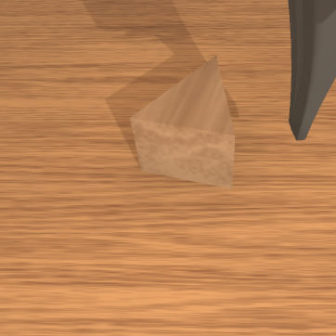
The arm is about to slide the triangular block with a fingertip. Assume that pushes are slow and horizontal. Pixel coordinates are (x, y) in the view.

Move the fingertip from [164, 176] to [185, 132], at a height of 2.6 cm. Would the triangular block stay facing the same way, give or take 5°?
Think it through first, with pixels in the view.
In the view, it goes mostly up.
The center of mass is at [195, 127]. Projected to the push's height, it's at [195, 113].
The push's line passes through the center of mass.
Pushing up, through the center of mass, slides it with almost no turn.
Answer: Yes.
